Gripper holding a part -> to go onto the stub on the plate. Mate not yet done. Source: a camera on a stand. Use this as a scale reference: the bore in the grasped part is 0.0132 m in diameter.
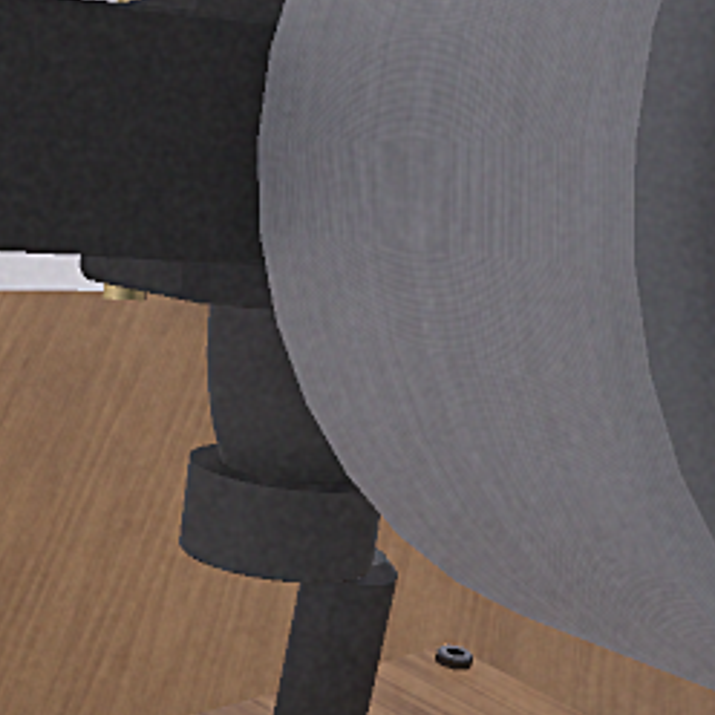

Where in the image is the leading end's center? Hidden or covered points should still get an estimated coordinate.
(276, 554)
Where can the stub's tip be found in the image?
(354, 552)
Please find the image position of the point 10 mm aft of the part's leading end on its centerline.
(286, 477)
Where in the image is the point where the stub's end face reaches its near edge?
(352, 563)
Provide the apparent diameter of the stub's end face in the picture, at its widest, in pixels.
65
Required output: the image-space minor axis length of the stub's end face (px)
23
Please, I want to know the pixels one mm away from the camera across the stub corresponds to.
2.7
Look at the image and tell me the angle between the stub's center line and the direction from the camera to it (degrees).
70
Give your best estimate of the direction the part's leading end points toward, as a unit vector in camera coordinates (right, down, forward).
[-0.14, 0.96, 0.23]
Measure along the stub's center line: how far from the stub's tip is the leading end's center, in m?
0.0027 m
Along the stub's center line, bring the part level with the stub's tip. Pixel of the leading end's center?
(272, 574)
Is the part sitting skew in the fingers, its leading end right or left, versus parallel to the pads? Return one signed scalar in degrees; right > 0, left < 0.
-1
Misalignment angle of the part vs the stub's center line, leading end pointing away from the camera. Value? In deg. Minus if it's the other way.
-6
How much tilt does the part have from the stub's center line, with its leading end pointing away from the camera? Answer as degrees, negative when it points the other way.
-6
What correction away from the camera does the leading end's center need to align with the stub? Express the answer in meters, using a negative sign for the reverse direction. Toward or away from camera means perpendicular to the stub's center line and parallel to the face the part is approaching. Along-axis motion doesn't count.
+0.0136
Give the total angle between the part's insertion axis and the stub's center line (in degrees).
7
